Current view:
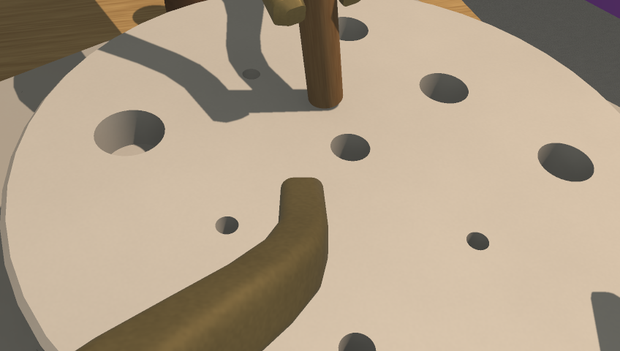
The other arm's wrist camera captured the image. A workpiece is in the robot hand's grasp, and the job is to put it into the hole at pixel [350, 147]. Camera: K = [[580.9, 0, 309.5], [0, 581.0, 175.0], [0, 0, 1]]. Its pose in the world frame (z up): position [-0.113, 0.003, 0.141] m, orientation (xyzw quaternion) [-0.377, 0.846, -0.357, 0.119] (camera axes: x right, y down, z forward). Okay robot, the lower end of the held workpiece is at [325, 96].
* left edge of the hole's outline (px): [330, 144]
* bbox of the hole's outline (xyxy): [330, 133, 370, 161]
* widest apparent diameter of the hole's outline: 40 px
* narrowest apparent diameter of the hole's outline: 27 px
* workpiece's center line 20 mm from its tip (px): [320, 39]
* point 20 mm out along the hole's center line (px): [360, 86]
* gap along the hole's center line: 1.3 mm
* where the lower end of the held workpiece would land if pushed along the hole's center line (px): [325, 99]
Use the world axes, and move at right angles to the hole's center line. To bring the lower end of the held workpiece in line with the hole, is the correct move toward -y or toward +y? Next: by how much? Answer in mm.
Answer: 8.8 mm +y
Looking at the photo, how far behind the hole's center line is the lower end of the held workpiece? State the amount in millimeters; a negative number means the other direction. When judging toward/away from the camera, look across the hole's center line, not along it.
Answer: 18.6
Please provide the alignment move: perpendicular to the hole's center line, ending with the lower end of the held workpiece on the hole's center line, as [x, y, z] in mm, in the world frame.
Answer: [-18.5, 8.8, 0.0]
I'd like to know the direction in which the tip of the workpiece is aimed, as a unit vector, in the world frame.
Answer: [-0.05, -0.17, -0.98]
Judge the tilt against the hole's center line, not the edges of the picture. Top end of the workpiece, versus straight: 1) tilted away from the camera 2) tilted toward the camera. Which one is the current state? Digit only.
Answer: 2
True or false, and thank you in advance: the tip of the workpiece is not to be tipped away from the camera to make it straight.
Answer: True
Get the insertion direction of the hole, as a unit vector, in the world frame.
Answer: [0.00, 0.00, -1.00]
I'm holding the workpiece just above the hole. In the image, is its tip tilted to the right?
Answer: Yes
